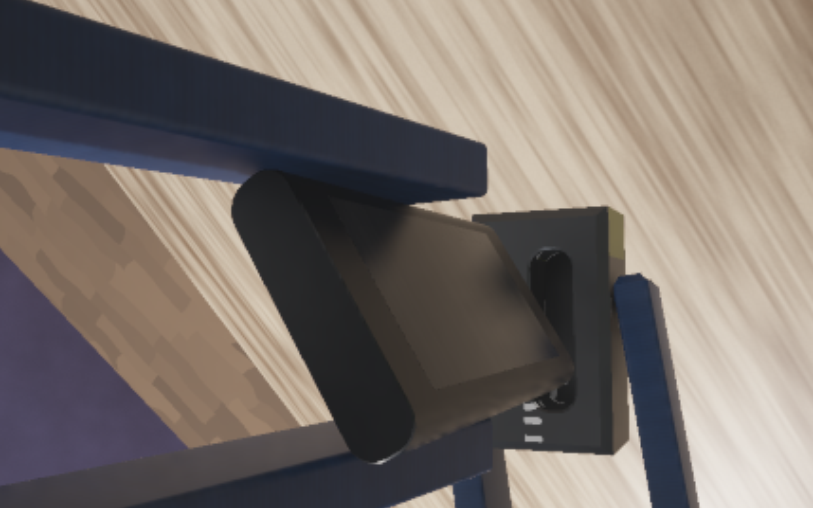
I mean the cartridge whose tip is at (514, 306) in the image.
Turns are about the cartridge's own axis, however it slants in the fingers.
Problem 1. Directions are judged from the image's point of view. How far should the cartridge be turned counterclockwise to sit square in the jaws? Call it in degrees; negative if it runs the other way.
-30.9
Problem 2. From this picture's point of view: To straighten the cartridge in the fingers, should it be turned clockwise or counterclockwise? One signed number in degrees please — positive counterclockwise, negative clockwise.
-30.9
